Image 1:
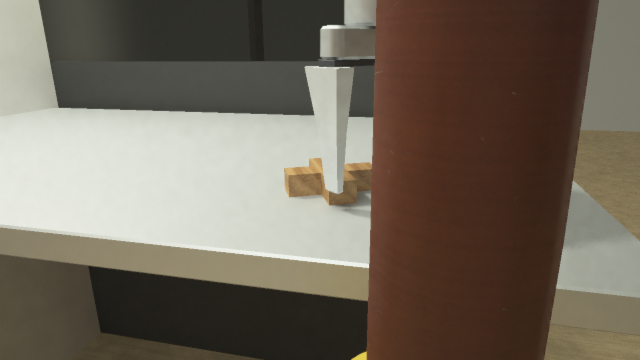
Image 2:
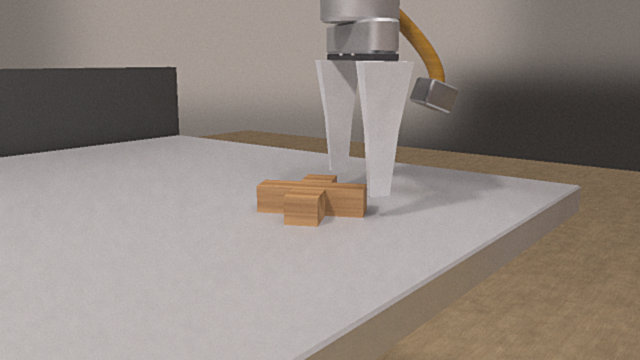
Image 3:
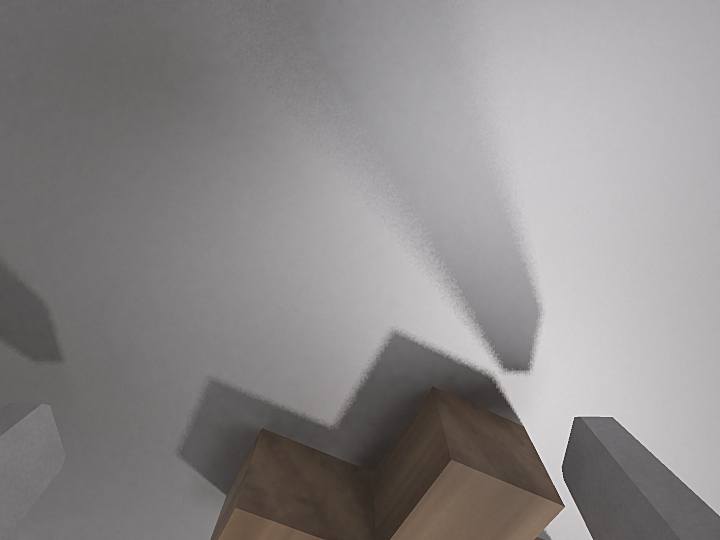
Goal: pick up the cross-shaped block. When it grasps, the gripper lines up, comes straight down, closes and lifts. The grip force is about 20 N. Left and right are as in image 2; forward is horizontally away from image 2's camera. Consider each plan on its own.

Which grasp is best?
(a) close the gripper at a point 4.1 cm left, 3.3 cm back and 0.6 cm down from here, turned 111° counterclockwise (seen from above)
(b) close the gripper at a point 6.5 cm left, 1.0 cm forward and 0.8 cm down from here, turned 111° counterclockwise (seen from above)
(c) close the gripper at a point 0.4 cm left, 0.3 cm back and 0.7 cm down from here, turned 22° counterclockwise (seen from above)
(a)

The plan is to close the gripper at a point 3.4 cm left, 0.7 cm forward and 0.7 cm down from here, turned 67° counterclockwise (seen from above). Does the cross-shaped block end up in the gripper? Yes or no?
Yes

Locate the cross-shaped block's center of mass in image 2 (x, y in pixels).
(312, 198)

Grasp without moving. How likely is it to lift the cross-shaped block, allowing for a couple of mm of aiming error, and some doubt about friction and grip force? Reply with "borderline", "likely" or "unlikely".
unlikely

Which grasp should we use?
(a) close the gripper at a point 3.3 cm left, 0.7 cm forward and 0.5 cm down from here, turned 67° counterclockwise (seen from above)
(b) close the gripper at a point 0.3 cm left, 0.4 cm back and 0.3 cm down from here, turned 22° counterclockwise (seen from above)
(a)

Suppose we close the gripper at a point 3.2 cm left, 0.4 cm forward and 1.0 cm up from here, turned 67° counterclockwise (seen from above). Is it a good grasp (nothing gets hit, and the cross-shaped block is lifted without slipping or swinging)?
No.

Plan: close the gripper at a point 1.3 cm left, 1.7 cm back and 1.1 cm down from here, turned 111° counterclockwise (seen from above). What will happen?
A finger hits the cross-shaped block on the way in.
